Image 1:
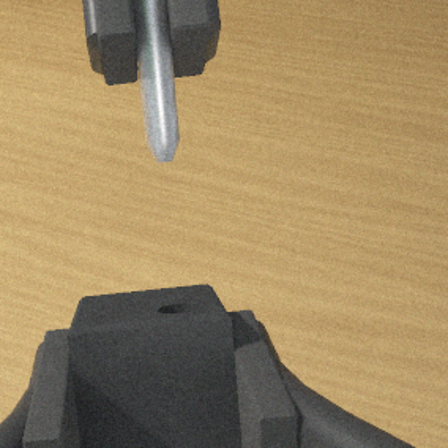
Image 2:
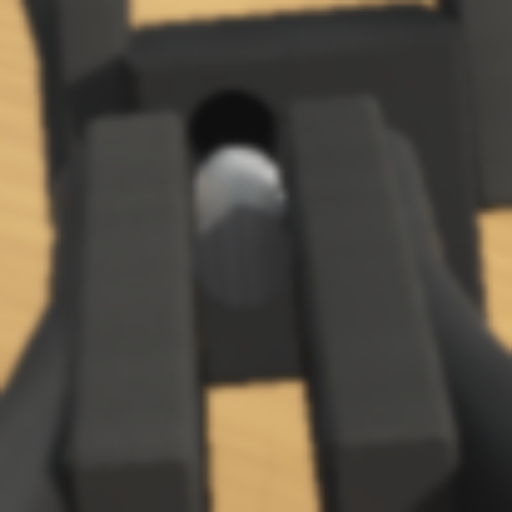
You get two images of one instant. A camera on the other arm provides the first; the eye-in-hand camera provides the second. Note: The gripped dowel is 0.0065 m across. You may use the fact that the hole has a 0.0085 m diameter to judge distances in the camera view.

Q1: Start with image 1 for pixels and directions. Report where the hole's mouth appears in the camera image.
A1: [178, 308]

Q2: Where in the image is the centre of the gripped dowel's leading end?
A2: [164, 161]

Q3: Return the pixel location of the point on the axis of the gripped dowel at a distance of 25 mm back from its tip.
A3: [151, 24]

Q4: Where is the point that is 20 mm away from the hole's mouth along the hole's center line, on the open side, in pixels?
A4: [168, 206]

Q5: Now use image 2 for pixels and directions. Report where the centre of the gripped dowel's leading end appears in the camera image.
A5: [236, 183]

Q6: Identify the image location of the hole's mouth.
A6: [232, 136]

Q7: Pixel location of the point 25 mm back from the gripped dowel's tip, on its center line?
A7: [241, 241]

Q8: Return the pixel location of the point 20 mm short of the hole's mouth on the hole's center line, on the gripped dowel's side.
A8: [235, 168]

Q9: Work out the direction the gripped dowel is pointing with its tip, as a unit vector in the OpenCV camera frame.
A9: [0.02, -0.02, 1.00]

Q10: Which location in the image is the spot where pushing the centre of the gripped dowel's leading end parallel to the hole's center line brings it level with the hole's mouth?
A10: [232, 135]

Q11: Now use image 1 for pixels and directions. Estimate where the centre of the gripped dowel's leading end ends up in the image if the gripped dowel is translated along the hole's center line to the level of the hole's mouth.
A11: [178, 308]
